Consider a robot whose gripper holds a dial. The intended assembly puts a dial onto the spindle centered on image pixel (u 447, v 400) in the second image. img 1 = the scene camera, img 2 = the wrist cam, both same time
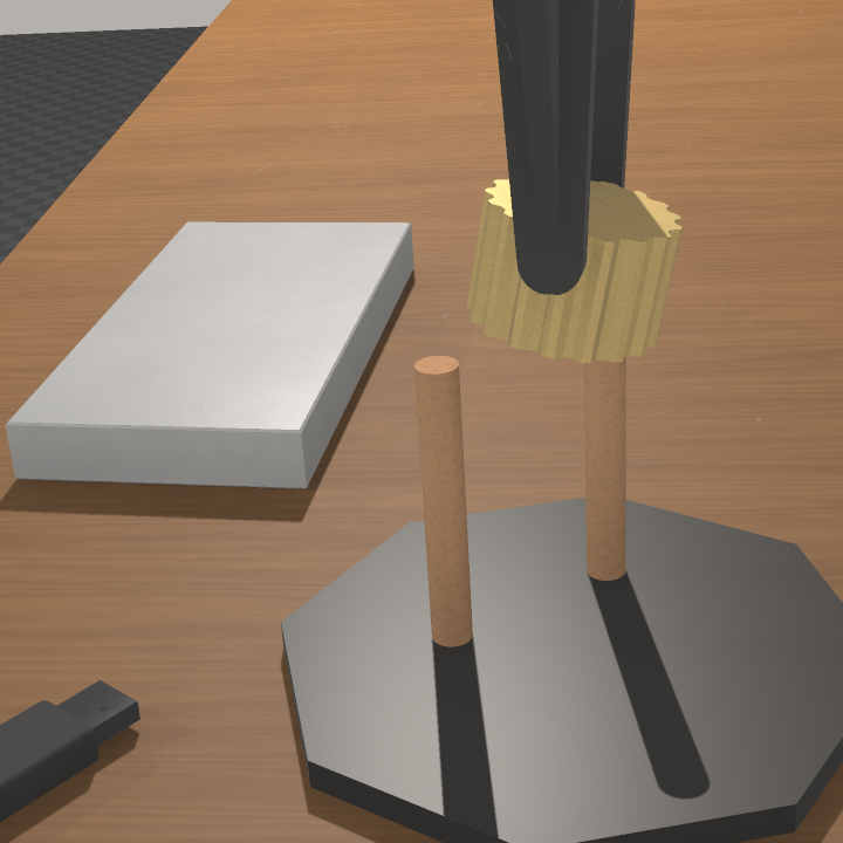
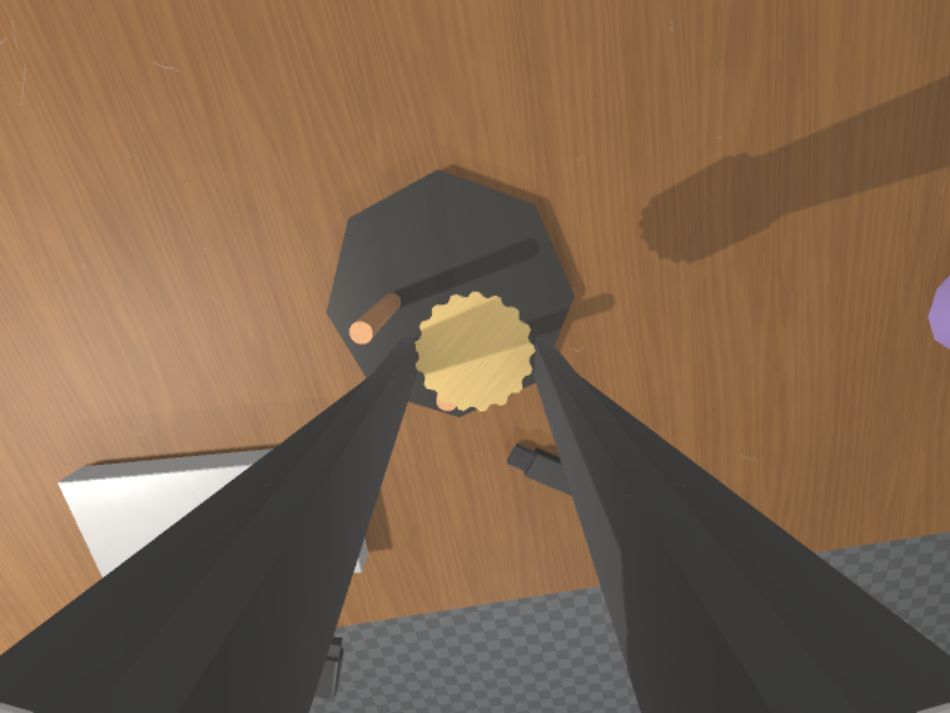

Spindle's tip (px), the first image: [436, 364]
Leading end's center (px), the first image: [561, 322]
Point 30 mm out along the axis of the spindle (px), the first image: [427, 212]
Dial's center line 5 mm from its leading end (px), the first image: [566, 295]
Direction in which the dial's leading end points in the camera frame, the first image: [-0.14, 0.89, 0.44]
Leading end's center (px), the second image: [477, 345]
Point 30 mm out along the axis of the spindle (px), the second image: [441, 440]
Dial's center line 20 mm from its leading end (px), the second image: [474, 352]
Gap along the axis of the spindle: 14.9 mm
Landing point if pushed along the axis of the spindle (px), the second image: [477, 333]
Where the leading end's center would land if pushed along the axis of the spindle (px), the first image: [563, 400]
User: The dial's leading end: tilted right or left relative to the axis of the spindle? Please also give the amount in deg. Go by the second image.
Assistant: Right, 4 deg
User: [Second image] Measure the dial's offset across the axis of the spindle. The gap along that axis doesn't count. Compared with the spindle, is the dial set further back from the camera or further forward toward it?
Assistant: Further forward
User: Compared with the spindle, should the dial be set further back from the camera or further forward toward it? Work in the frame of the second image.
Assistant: Further back
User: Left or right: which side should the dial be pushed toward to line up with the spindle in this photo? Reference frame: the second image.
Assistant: left
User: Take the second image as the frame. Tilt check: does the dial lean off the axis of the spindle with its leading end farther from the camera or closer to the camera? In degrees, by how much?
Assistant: Farther, 10 deg
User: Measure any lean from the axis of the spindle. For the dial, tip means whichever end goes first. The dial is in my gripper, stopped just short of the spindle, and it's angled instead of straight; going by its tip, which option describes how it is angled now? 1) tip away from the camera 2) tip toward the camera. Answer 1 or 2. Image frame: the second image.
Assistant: 1
